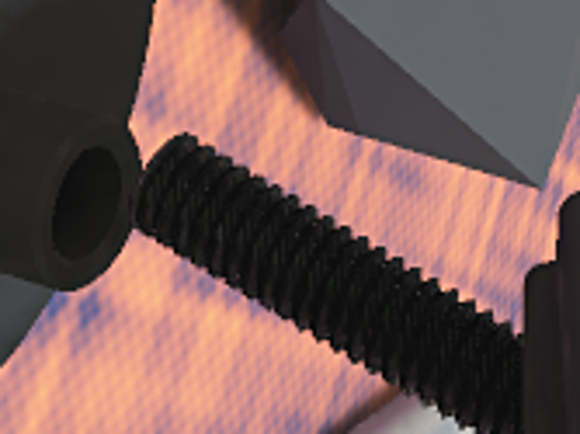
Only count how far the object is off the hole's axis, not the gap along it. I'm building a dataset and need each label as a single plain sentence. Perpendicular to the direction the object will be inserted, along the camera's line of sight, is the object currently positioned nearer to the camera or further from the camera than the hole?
It is positioned nearer to the camera.
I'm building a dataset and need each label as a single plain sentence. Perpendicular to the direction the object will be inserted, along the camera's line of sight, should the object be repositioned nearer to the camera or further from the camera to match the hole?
It should be repositioned further from the camera.
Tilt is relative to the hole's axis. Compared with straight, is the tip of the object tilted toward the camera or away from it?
The tip is tilted 10° toward the camera.
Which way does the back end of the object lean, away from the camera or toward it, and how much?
Away from the camera, 10 degrees.
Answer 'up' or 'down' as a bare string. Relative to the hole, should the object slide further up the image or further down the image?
down
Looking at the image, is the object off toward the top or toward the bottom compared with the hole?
It's off toward the top of the image.
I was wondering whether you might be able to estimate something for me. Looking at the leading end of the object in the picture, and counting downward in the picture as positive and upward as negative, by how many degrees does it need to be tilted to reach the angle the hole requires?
+14°
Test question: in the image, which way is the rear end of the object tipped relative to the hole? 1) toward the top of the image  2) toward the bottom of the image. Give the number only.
2
